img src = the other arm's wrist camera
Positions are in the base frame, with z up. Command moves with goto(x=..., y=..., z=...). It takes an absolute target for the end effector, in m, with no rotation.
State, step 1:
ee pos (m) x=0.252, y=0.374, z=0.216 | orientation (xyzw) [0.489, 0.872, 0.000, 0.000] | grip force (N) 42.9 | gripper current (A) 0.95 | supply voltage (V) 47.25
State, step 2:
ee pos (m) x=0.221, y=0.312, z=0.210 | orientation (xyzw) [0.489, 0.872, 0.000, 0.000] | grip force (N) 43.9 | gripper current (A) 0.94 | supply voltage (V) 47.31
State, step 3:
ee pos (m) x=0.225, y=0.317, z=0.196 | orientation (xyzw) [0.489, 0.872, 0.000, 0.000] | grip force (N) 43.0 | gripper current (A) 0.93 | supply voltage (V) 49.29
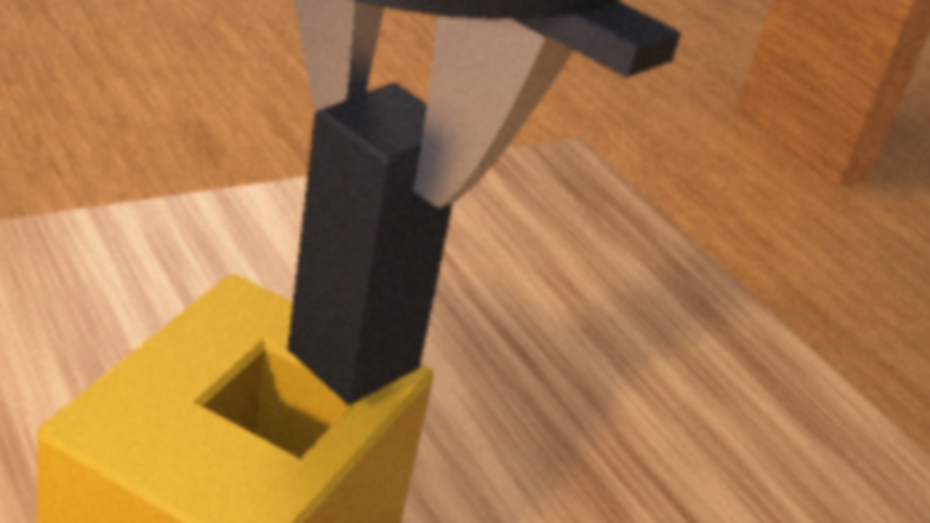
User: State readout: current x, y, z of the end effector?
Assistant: x=0.225, y=0.317, z=0.196
